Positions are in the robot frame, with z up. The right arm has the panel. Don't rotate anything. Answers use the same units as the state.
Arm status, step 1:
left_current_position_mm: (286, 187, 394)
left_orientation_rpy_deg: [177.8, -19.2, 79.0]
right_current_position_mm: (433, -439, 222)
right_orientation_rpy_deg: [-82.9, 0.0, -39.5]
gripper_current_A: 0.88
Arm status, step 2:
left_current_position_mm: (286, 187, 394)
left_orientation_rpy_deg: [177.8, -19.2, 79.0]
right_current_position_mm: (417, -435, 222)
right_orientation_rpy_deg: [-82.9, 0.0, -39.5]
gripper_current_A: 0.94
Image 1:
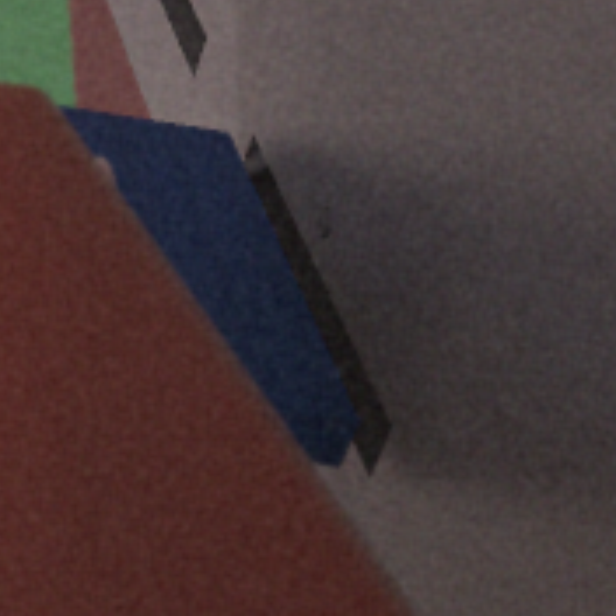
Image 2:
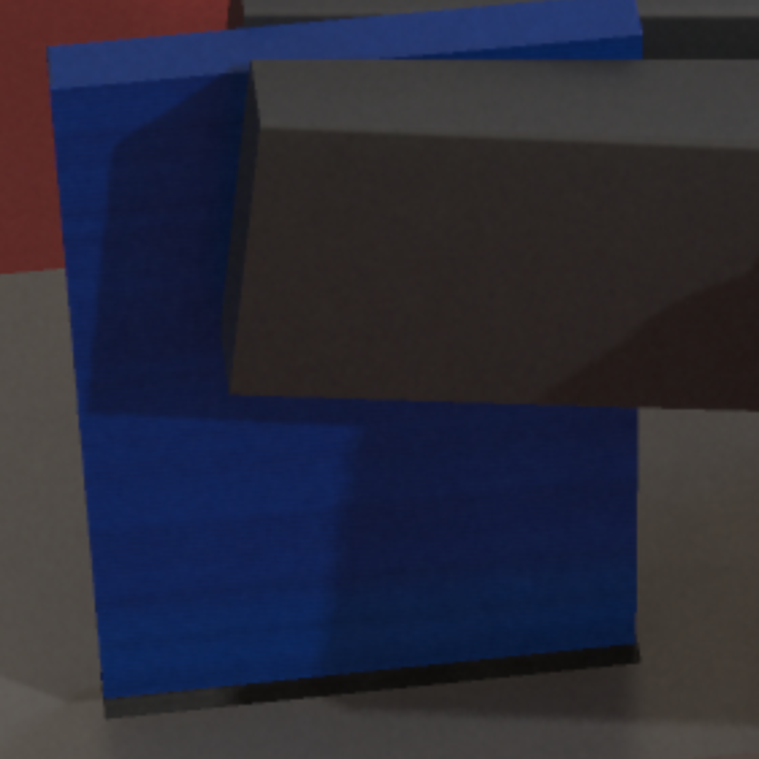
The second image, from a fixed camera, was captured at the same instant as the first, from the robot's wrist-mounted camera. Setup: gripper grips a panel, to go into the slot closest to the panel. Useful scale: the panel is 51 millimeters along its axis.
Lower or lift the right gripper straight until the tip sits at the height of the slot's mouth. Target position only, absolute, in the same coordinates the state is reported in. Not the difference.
(417, -435, 221)
